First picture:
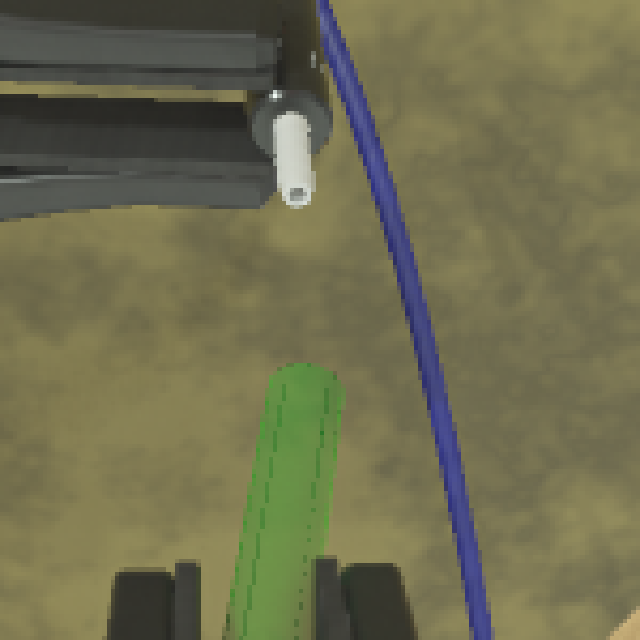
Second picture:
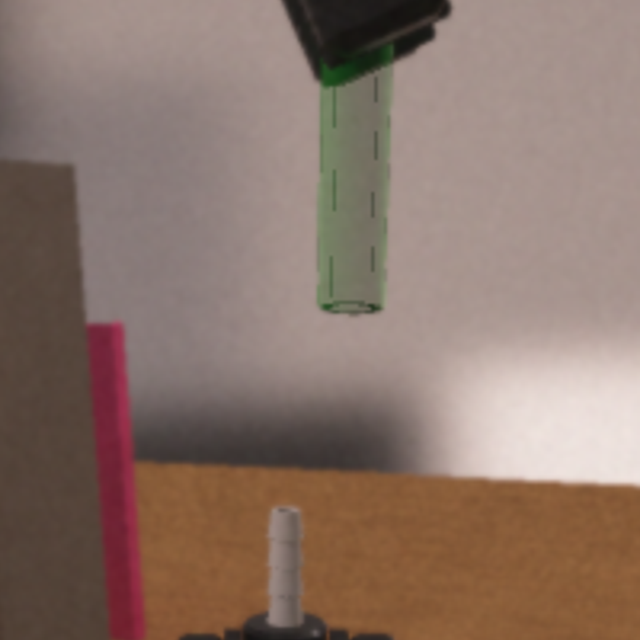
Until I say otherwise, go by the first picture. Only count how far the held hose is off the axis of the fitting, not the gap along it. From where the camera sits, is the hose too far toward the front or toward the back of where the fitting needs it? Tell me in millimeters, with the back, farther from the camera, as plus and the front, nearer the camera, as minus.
+7.9 mm

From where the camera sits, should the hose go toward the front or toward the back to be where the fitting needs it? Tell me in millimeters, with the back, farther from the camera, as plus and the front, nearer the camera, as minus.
-7.9 mm

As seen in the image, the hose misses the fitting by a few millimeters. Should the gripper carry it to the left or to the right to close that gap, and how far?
To the right, 1.1 mm

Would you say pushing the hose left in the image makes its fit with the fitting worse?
Yes

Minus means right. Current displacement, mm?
1.1 mm

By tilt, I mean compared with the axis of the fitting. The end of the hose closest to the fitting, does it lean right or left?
It leans right.
